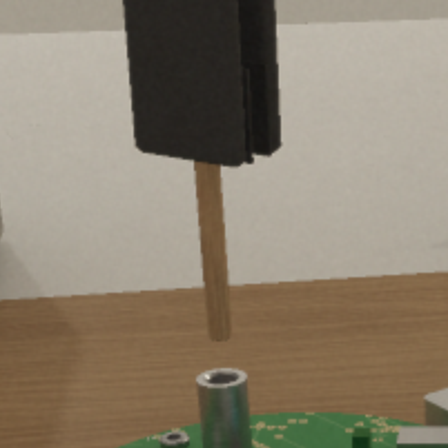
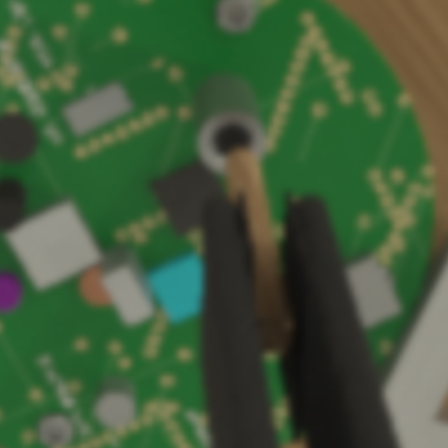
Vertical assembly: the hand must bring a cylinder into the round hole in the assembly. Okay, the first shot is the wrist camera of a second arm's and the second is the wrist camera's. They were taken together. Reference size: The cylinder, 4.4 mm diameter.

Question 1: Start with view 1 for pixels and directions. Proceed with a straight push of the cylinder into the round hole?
Yes. It's lined up and straight, so slide it straight in.
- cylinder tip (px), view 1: (220, 337)
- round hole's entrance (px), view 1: (221, 377)
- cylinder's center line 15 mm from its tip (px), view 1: (214, 256)
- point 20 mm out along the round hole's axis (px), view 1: (212, 271)
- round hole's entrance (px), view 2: (232, 143)
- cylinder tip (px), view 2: (241, 163)
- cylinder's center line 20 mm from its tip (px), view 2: (252, 227)
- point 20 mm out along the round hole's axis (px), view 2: (244, 199)
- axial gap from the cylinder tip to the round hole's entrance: 0.76 cm
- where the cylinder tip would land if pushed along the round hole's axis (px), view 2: (236, 143)
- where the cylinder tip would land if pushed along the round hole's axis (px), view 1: (223, 376)
